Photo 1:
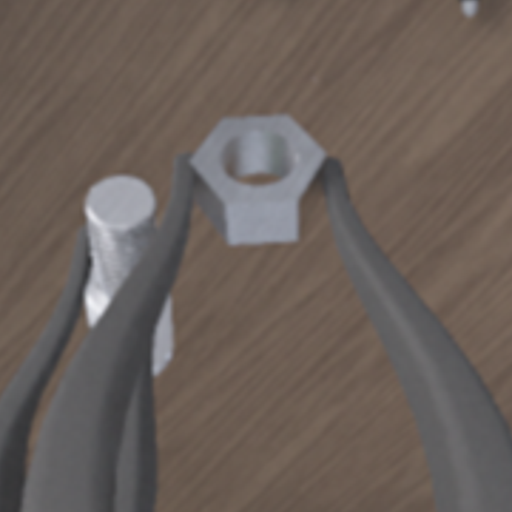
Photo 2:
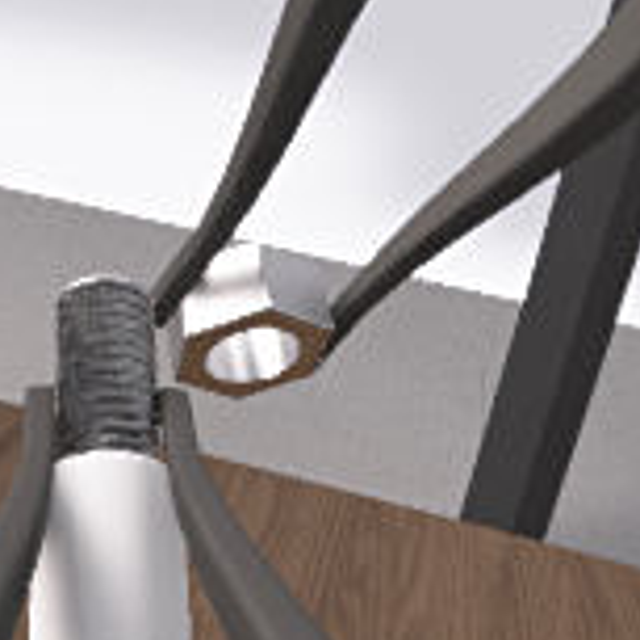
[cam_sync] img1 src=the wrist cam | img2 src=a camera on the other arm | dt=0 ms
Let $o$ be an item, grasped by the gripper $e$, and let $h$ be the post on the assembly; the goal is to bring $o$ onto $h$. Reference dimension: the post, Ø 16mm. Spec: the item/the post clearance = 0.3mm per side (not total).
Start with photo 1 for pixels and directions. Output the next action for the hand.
Tilt the item's tail end 6° right and 2° towards the camera, pivoting on its leading end. Shift the item 31.3 mm left. Then push it straight on.
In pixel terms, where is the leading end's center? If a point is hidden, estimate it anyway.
[259, 199]
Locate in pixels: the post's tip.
[120, 200]
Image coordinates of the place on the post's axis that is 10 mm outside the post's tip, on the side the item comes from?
[118, 171]
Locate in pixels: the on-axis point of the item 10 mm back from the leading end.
[258, 169]
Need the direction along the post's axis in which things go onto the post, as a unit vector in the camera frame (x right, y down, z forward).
[-0.09, 0.63, 0.77]
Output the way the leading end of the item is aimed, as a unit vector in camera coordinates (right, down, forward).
[0.02, 0.66, 0.75]
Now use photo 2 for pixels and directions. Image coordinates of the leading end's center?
[252, 356]
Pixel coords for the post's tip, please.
[105, 303]
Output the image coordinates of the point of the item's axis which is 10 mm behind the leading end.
[243, 309]
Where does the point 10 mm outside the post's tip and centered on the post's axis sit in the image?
[104, 254]
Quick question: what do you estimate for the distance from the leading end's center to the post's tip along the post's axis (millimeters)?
1.5 mm
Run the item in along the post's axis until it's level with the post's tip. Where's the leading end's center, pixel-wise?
[253, 363]
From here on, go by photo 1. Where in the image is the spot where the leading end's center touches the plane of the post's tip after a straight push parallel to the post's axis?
[259, 203]
